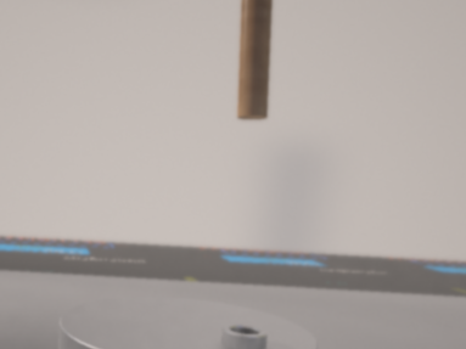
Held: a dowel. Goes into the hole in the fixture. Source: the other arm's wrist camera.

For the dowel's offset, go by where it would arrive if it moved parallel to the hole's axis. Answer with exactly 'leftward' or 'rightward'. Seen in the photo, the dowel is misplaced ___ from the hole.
leftward
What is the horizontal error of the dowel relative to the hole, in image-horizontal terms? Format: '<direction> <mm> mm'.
left 4 mm
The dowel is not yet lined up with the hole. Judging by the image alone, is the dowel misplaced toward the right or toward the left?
Toward the left
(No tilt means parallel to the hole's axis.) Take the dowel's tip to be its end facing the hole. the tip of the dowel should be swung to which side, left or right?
left
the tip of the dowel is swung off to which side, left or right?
right
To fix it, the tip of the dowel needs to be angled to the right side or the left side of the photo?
It needs to be angled to the left side.
